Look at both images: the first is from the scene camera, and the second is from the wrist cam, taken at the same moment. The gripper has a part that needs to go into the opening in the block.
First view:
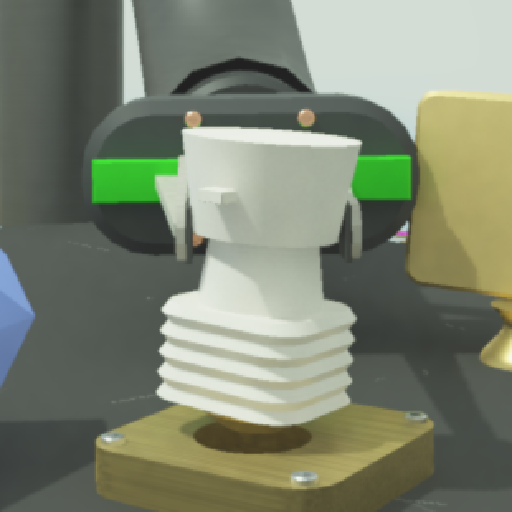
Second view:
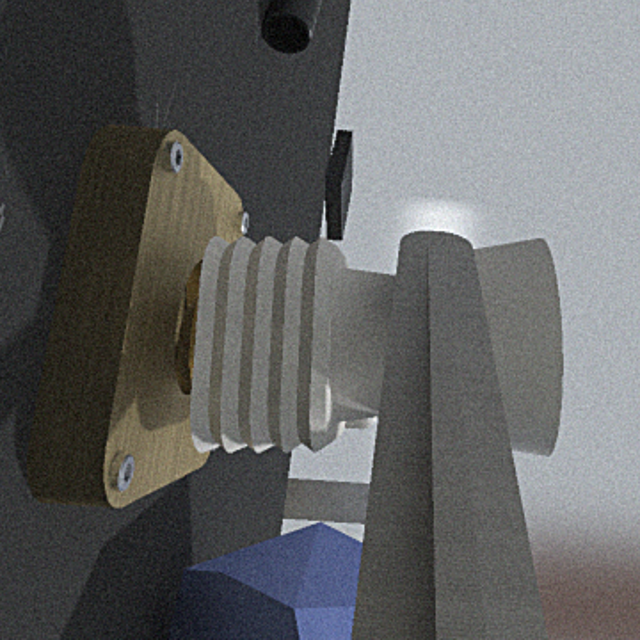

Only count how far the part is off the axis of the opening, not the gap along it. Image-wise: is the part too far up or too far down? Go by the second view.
Too far down

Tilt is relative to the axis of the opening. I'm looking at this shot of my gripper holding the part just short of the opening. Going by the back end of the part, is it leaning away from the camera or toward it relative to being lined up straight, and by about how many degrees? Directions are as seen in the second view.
Toward the camera, 2°

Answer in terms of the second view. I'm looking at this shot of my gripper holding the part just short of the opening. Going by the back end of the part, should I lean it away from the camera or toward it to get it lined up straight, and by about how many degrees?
Away from the camera, 2°

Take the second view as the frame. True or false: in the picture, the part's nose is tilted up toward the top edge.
False

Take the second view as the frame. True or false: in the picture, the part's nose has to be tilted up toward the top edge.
True

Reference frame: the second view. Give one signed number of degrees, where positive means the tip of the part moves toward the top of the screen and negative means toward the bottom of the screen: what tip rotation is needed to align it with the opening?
4

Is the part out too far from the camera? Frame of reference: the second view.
No

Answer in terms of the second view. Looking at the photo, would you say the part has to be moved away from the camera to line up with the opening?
Yes

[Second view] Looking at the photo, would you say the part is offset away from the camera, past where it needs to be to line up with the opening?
No
